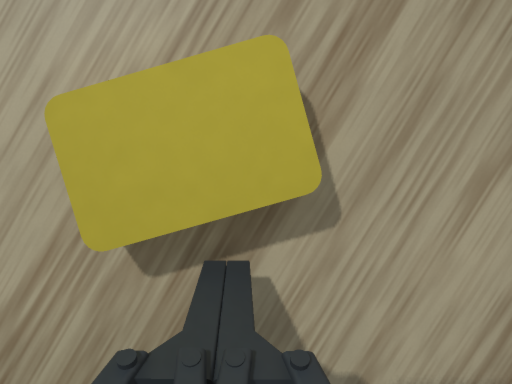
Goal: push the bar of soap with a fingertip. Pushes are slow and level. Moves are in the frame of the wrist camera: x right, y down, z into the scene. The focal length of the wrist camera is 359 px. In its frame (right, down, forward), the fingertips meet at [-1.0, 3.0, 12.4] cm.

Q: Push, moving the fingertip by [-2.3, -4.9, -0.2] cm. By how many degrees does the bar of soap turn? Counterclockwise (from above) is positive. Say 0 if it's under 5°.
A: -23

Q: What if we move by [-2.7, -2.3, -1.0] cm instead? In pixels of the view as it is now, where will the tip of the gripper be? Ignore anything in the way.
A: [138, 213]
